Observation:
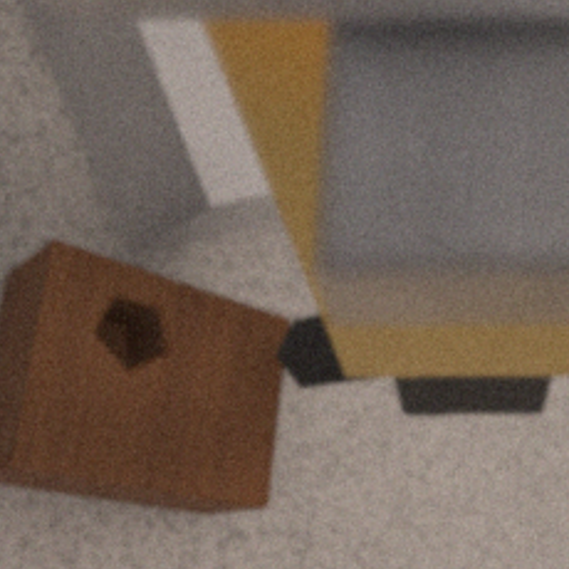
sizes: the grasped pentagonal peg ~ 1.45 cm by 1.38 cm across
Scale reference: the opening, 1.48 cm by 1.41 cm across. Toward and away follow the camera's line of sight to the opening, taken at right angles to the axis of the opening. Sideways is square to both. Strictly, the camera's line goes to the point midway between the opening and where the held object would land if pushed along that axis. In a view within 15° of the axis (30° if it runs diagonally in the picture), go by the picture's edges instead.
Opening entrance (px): (134, 331)
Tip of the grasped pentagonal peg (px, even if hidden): (304, 354)
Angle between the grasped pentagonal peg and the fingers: 45°
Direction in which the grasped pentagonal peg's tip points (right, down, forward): [-0.69, 0.05, 0.72]
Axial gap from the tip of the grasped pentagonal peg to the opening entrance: 12.8 mm
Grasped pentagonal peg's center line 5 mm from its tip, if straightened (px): (317, 349)
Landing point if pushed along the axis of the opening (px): (271, 364)
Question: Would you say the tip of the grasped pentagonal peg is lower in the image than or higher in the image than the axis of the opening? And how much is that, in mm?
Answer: Lower, 16.7 mm
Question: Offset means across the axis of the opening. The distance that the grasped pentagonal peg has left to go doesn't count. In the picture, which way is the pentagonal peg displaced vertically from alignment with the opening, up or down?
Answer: Down
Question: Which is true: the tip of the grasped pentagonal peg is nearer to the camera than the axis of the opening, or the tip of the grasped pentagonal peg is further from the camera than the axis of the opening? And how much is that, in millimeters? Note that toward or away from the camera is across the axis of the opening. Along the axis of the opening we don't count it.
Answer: Further, 26.8 mm
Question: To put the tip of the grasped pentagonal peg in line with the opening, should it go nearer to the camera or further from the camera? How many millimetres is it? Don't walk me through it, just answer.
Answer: Nearer, 26.8 mm
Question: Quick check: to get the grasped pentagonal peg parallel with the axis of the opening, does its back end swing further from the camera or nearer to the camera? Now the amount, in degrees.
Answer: Further, 3°
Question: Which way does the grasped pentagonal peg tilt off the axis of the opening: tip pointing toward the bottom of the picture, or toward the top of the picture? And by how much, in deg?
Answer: Up, 4°
